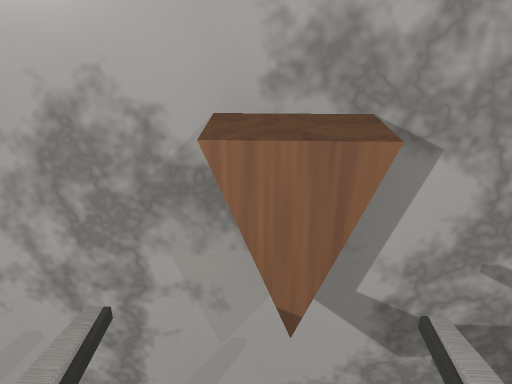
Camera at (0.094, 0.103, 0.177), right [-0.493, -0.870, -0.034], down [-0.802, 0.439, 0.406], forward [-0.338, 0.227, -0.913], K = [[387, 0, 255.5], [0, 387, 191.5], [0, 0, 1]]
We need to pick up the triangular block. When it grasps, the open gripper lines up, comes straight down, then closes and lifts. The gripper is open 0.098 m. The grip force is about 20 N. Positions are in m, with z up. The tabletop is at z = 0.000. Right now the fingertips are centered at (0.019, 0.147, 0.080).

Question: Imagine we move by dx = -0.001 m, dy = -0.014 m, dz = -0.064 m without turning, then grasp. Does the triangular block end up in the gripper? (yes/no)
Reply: yes

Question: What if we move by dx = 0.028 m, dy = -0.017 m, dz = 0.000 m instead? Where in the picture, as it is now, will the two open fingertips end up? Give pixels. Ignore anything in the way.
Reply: (99, 223) and (441, 231)
